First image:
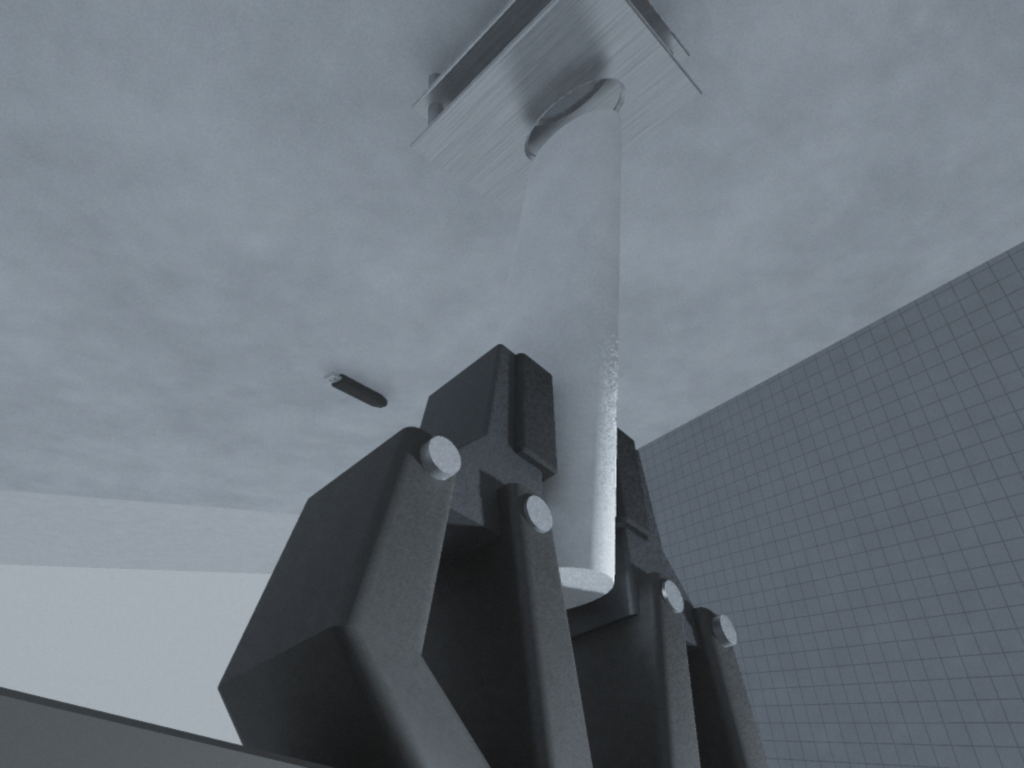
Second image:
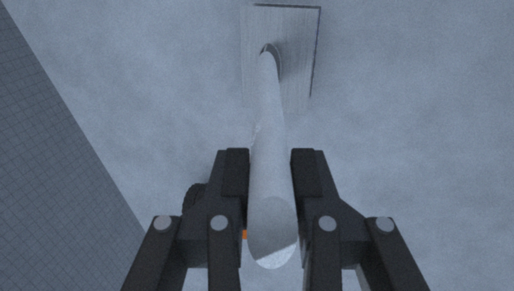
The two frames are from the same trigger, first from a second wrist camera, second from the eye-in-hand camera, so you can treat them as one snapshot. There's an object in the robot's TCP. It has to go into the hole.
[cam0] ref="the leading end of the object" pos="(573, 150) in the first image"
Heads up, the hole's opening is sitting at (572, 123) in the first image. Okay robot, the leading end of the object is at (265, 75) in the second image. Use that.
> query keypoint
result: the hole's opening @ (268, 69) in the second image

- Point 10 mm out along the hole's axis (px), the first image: (576, 146)
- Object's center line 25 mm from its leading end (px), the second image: (266, 91)
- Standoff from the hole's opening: 12.6 mm
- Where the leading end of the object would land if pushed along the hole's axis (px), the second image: (270, 69)
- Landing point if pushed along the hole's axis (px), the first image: (569, 120)

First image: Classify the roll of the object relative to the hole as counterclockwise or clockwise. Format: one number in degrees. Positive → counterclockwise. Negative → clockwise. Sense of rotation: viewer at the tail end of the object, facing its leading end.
0.3

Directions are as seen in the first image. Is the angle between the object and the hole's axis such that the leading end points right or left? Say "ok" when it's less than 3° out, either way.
Right

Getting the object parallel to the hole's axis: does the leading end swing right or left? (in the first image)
Left

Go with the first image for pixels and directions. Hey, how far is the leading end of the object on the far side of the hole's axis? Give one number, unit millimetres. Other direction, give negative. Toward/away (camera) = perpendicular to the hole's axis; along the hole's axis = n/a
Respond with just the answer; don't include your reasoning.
-1.2

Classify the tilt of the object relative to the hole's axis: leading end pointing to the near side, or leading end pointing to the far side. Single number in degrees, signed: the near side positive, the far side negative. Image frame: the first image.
-13.9

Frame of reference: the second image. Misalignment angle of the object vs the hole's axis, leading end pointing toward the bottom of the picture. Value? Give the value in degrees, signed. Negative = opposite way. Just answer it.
-0.7
